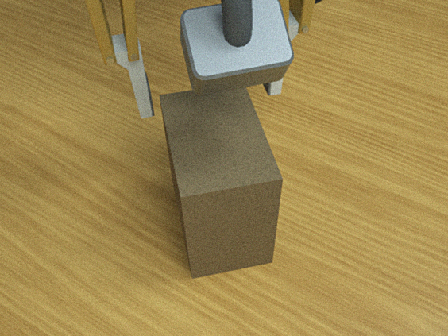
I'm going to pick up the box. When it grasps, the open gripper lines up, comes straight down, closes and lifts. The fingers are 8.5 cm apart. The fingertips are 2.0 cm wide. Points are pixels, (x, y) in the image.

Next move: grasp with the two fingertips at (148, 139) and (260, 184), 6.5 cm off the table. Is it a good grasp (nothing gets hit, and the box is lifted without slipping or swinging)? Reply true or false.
false
